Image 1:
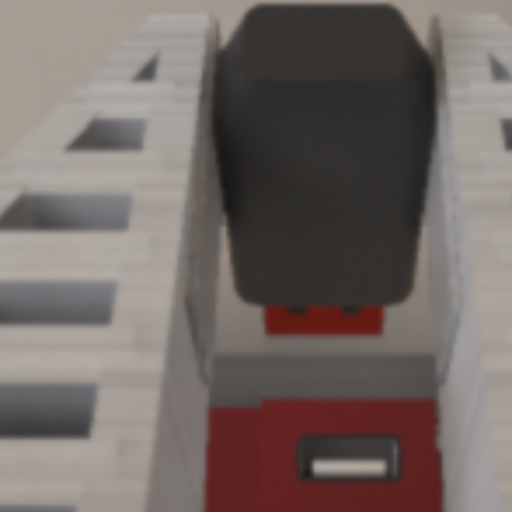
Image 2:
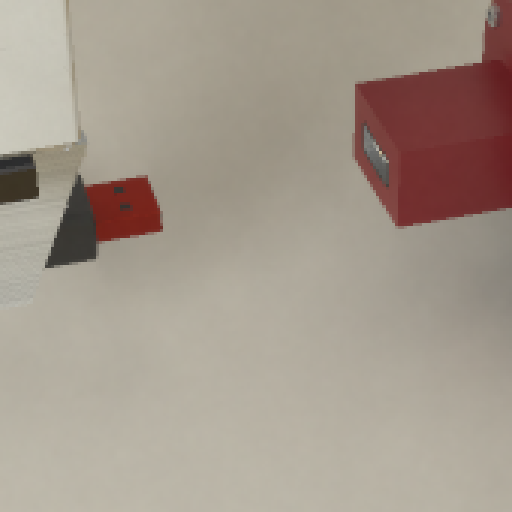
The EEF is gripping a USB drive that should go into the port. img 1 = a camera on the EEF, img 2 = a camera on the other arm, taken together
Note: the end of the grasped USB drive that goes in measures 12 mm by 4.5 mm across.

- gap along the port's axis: 42.3 mm
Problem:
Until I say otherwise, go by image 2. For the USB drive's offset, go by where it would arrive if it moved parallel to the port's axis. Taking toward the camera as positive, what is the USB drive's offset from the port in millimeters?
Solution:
2.9 mm
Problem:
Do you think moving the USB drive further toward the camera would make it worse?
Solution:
Yes
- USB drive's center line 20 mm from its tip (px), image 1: [323, 213]
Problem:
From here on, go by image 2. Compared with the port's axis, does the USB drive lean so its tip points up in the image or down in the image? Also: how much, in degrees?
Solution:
0°
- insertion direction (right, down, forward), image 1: [0.00, 0.62, 0.79]
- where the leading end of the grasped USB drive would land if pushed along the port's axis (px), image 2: [381, 163]
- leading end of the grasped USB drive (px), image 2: [154, 202]
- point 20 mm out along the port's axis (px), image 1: [352, 399]
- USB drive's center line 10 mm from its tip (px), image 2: [99, 212]
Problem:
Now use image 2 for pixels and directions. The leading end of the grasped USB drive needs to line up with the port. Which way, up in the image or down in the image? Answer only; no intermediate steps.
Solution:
up
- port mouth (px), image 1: [349, 458]
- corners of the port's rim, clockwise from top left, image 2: [364, 124], [387, 161], [387, 185], [364, 148]
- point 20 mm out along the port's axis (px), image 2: [269, 173]
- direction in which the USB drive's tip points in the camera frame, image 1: [0.00, 0.62, 0.79]
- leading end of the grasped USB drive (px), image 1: [323, 316]
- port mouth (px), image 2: [375, 154]
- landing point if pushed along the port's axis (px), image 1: [323, 460]
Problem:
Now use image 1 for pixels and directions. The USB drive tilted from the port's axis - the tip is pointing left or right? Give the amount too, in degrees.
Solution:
0°
